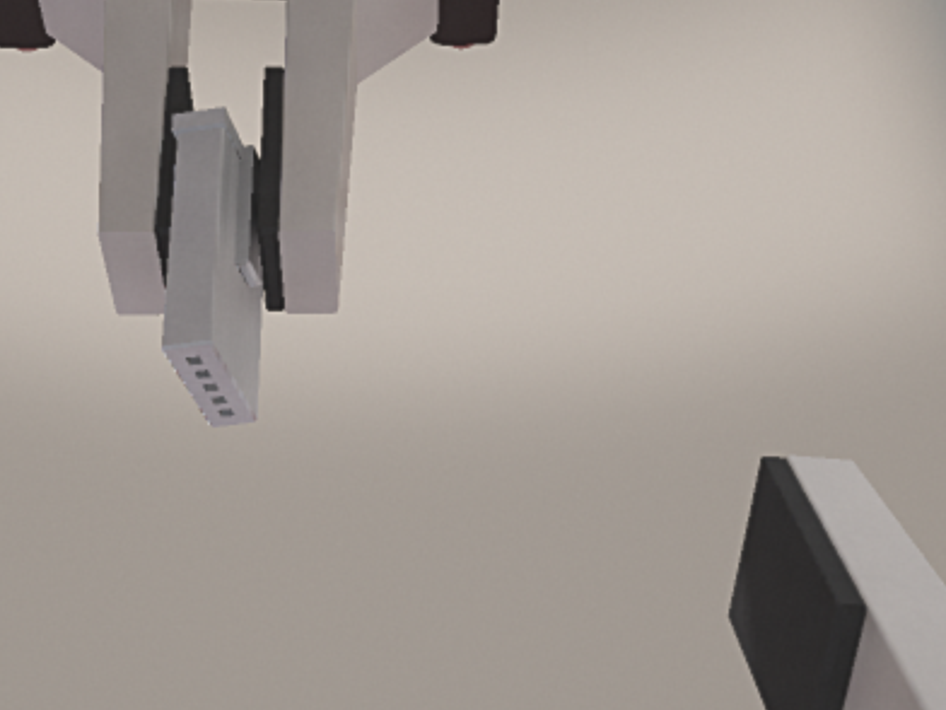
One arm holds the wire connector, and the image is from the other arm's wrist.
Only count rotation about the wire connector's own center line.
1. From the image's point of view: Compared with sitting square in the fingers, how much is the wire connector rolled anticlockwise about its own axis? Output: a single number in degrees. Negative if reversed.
12.9

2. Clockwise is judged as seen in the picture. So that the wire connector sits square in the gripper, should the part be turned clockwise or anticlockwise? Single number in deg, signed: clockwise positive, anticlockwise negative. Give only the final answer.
12.9

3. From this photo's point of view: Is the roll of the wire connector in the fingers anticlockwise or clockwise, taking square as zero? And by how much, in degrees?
12.9° anticlockwise

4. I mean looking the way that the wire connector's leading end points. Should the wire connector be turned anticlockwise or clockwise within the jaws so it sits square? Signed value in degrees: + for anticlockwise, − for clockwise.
12.9
